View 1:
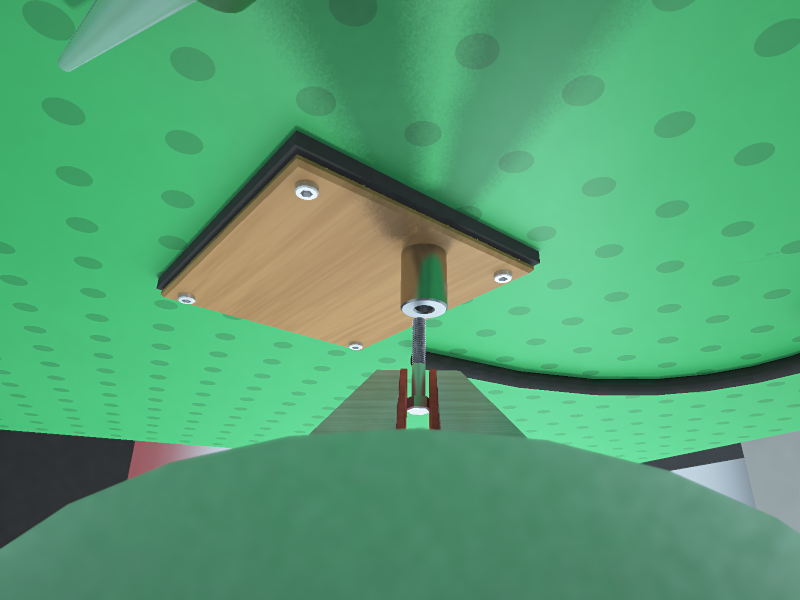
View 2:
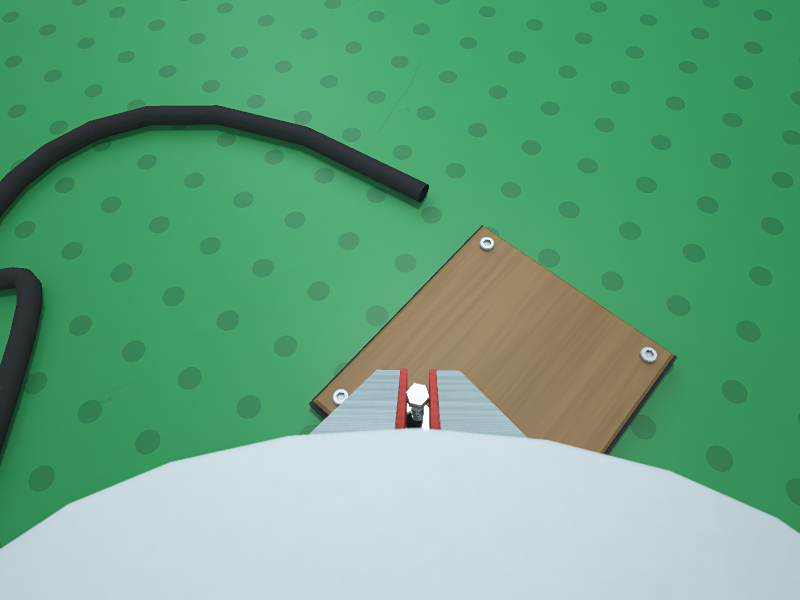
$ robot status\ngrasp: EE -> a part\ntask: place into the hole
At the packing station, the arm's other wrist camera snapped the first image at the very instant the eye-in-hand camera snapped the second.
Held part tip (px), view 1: (419, 319)
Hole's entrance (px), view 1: (424, 309)
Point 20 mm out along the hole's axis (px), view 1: (424, 396)
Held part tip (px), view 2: (417, 415)
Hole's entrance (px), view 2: (413, 420)
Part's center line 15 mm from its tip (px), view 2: (417, 401)
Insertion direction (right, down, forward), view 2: [0.03, 0.45, 0.89]
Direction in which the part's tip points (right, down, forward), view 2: [0.02, 0.38, 0.92]
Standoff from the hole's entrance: 2.2 mm
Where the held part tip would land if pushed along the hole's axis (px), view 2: (417, 417)
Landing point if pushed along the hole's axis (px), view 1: (419, 310)
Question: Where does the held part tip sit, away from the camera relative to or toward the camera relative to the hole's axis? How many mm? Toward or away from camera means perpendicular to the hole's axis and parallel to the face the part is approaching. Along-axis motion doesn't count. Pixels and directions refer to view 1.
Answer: Away, 0.7 mm
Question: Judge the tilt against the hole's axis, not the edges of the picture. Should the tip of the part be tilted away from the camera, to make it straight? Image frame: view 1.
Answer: No
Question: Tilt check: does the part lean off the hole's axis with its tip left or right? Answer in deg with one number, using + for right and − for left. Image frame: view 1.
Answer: 1
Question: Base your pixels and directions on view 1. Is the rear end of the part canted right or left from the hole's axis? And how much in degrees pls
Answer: Left, 1°
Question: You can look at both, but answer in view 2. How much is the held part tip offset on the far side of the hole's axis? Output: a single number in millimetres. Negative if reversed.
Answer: 0.6
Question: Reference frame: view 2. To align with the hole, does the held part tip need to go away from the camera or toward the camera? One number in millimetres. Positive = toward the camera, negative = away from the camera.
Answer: 0.6
